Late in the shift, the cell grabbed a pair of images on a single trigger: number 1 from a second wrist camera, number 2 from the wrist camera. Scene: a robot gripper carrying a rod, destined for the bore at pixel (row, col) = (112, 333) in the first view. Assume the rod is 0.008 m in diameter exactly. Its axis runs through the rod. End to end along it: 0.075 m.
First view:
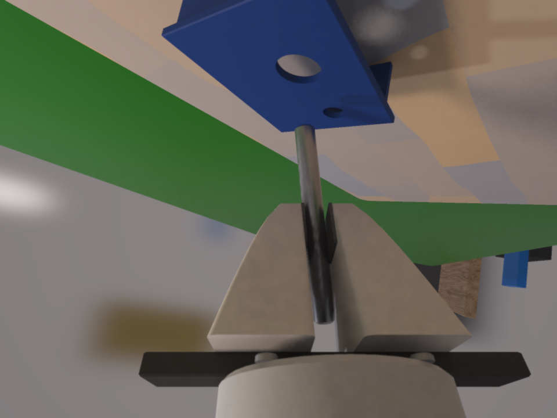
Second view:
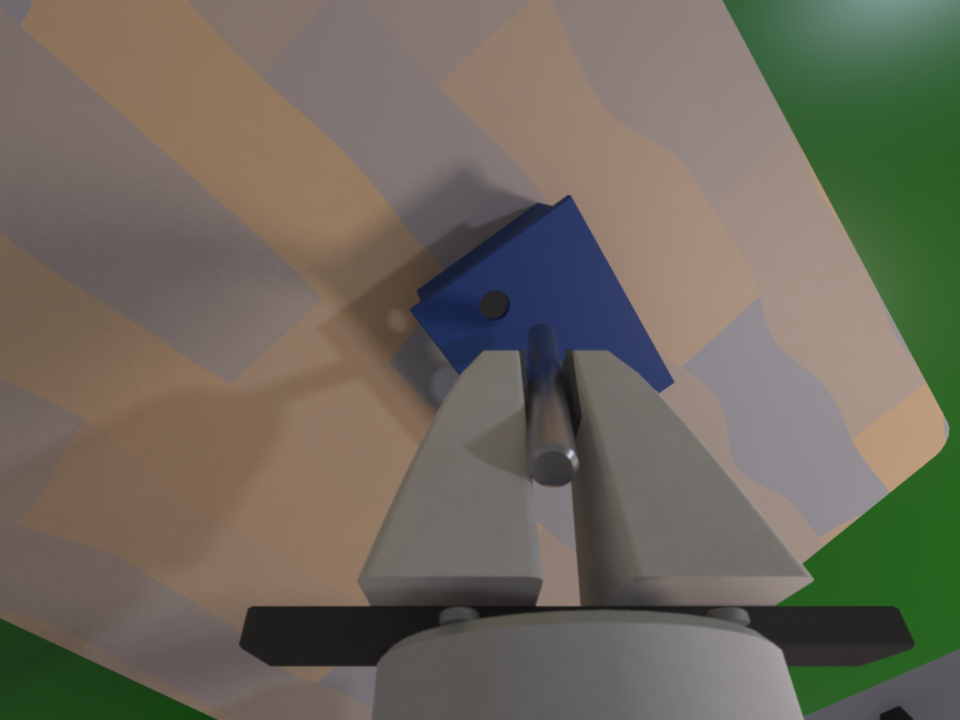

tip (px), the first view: [304, 127]
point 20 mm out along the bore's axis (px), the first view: [325, 158]
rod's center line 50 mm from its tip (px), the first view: [317, 254]
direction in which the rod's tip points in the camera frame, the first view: [-0.09, -0.99, 0.12]
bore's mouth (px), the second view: [494, 305]
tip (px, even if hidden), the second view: [541, 336]
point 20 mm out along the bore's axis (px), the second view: [511, 324]
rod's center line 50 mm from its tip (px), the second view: [547, 405]
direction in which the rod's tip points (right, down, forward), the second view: [0.09, -0.32, 0.94]
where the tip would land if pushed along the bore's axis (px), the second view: [529, 324]
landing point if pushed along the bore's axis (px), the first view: [309, 100]

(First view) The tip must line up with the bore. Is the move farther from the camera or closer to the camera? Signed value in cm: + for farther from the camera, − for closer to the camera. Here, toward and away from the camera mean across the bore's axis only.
+0.72

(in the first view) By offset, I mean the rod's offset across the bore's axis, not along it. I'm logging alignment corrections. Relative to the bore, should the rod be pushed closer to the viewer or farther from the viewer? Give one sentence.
It should be pushed farther from the viewer.

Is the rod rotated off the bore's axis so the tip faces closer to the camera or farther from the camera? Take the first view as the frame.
closer

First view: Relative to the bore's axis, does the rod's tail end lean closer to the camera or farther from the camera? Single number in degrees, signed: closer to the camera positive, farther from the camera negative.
-3

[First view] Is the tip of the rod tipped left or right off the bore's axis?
left
